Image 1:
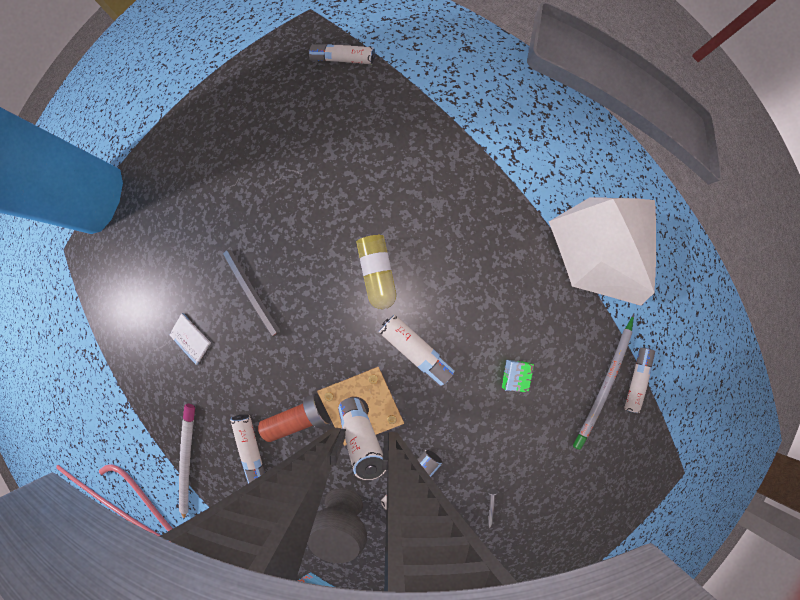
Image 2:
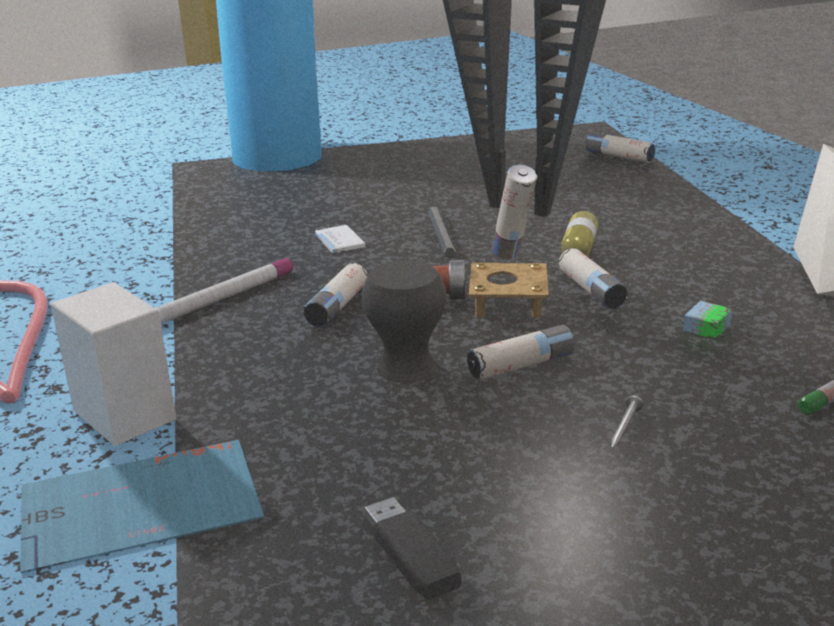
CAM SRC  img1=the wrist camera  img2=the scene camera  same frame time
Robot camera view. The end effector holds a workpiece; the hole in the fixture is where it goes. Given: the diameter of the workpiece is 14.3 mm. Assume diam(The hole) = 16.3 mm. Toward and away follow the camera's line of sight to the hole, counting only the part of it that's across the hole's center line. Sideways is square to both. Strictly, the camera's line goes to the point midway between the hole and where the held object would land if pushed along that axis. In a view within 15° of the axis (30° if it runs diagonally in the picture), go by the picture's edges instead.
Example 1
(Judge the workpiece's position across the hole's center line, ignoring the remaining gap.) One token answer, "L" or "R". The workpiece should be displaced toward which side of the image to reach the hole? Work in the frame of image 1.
R
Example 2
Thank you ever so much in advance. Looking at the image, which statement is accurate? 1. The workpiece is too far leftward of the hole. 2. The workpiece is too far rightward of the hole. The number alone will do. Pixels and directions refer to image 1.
1
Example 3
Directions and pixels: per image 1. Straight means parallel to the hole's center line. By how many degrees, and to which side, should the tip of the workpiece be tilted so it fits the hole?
19° to the right
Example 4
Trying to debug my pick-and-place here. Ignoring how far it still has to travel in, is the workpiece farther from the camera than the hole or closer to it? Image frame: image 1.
Closer
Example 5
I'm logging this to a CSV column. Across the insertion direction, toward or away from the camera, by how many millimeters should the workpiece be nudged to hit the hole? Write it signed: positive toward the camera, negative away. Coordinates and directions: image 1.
-4.6
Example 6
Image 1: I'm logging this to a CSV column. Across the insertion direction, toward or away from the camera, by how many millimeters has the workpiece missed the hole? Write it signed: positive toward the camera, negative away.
4.6
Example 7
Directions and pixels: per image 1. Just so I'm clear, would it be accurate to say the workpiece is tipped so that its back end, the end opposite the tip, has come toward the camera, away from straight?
No
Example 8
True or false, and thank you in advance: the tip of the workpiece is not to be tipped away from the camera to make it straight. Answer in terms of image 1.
False
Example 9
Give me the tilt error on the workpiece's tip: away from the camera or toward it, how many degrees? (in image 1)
Toward the camera, 7°
